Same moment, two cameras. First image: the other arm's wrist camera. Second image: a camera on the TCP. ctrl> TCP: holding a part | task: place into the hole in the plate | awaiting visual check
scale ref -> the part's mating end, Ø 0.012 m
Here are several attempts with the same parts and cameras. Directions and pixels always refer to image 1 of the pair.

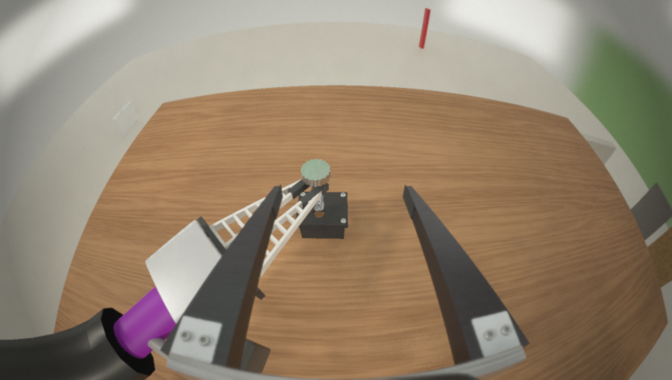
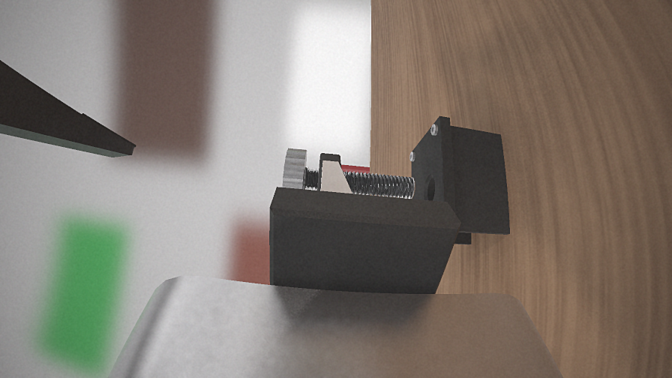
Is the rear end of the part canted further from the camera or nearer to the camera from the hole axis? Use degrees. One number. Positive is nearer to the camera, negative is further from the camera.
0
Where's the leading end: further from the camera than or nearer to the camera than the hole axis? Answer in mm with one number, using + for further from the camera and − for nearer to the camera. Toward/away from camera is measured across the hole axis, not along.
0.0
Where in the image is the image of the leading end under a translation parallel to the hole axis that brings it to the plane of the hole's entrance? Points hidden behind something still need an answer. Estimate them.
(319, 211)

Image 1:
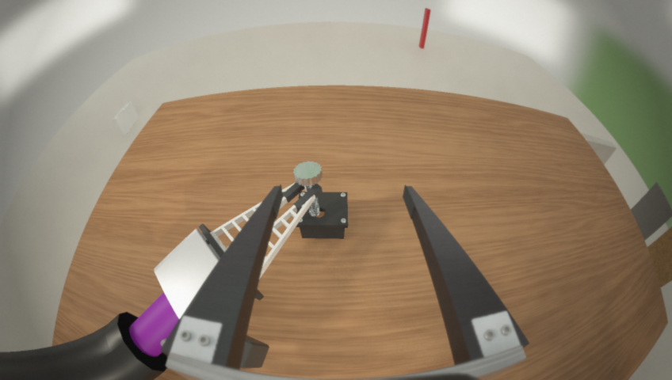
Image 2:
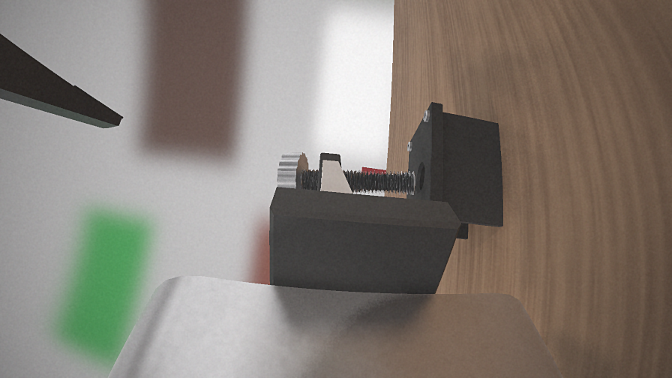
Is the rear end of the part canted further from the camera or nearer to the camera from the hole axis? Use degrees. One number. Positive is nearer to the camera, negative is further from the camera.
-9
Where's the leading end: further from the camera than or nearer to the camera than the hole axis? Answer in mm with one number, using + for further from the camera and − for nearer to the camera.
-3.7
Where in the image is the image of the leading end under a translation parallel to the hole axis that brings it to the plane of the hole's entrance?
(315, 214)

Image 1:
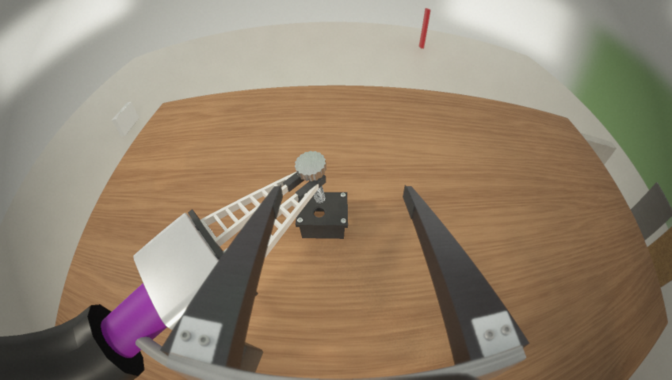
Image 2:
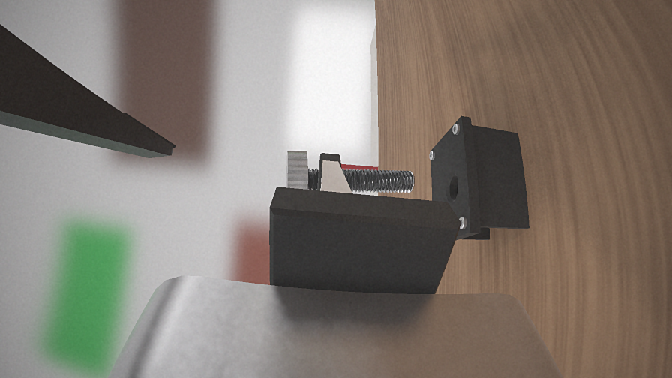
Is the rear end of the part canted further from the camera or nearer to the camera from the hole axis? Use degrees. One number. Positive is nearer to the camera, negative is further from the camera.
5
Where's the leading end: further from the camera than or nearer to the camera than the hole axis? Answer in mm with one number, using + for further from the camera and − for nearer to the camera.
2.0
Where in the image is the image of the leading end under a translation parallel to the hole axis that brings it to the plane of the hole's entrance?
(320, 210)

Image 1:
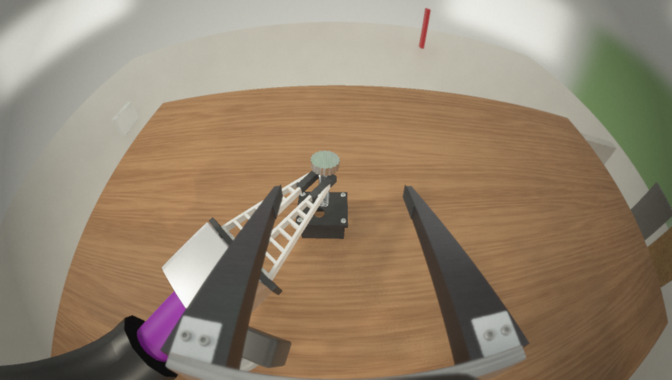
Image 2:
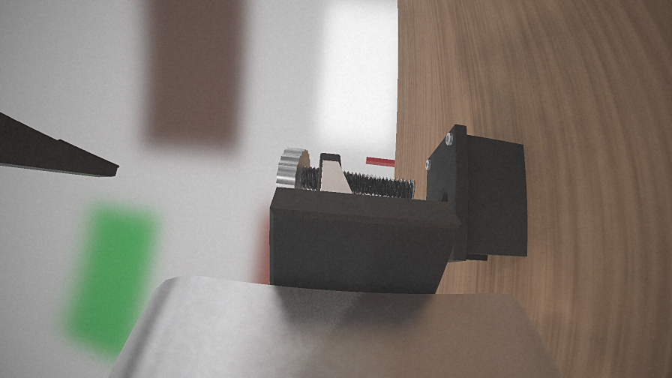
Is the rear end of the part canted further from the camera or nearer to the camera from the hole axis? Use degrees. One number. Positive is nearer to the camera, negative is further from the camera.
-6
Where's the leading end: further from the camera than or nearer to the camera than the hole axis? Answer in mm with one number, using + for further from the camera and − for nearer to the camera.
2.1
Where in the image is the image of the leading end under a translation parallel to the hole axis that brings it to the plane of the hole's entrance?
(323, 210)

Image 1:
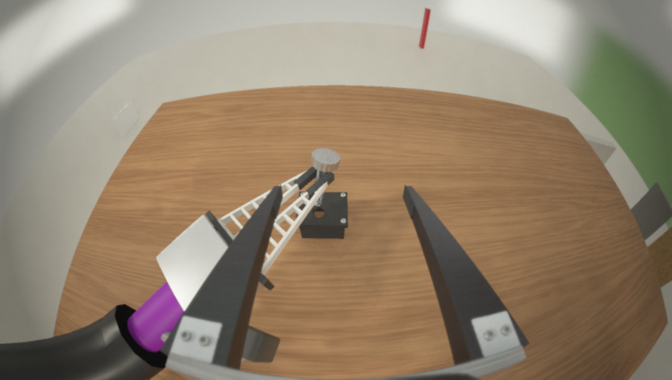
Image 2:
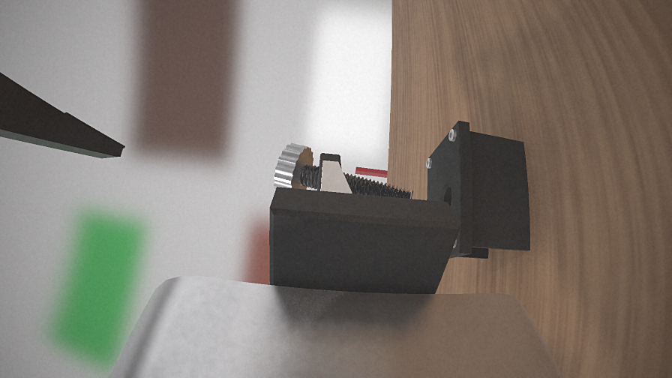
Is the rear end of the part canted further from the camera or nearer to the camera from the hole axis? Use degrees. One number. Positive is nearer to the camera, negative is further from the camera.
-9
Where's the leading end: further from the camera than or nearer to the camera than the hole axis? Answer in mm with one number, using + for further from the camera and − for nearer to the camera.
1.5
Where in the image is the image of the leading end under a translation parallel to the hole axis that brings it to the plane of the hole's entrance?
(317, 210)
